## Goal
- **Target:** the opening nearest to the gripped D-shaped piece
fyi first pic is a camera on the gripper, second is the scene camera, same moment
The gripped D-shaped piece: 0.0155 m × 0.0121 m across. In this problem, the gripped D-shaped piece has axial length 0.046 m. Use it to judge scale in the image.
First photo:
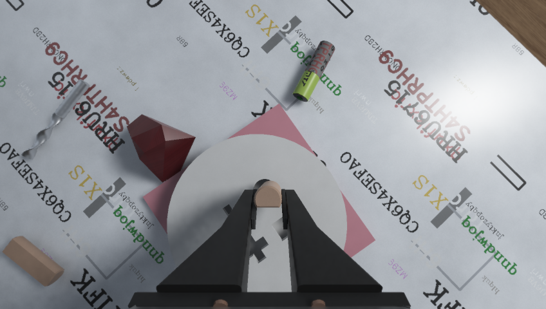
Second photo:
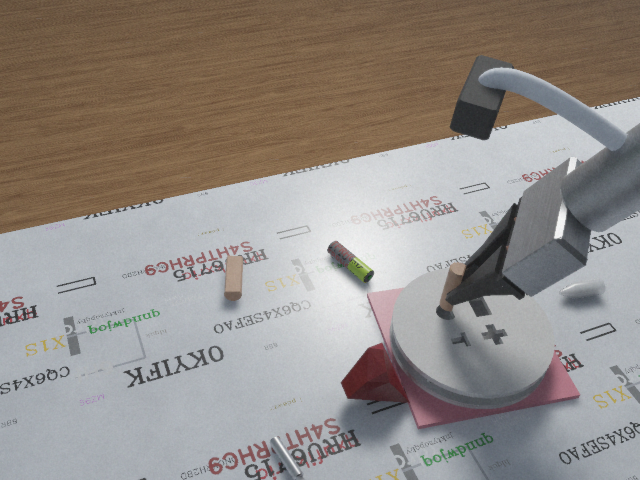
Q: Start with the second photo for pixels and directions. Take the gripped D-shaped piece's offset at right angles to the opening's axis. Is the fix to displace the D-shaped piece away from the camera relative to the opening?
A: No
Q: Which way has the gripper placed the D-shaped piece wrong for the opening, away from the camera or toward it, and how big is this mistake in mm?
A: Away from the camera, 4.3 mm.
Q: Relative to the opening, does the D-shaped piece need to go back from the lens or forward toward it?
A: Forward toward the lens, 4.3 mm.
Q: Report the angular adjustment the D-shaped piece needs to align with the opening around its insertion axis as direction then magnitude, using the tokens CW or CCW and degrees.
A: CCW 35
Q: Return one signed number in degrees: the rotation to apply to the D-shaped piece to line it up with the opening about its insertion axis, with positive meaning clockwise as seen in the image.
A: -35
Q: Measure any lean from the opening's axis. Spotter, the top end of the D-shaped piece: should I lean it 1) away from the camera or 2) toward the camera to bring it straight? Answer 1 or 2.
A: 1
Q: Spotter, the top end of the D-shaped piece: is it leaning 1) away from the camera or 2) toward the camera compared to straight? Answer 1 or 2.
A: 2
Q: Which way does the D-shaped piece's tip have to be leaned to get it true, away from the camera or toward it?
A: Toward
